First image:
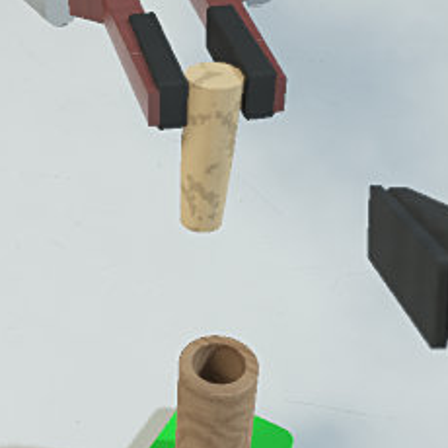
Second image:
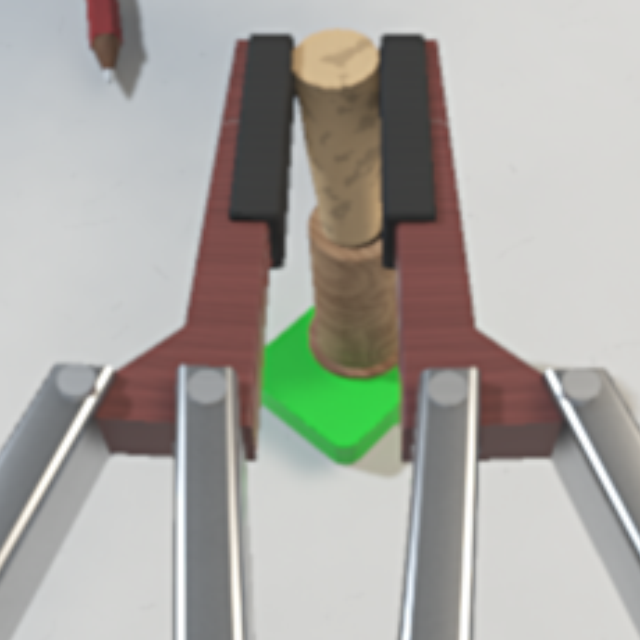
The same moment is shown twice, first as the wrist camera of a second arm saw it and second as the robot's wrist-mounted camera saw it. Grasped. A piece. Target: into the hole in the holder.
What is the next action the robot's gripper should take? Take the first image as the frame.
Move the piece 6.5 mm to the right and 21.0 mm nearer to the camera. Then push it straight in.
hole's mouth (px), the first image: [218, 363]
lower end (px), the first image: [200, 220]
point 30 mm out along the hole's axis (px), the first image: [225, 269]
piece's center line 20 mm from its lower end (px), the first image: [207, 151]
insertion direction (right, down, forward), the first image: [0.01, 0.83, 0.55]
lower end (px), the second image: [351, 222]
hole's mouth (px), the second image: [354, 223]
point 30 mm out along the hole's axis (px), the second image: [351, 122]
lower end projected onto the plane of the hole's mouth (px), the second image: [355, 310]
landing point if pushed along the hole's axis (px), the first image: [196, 301]
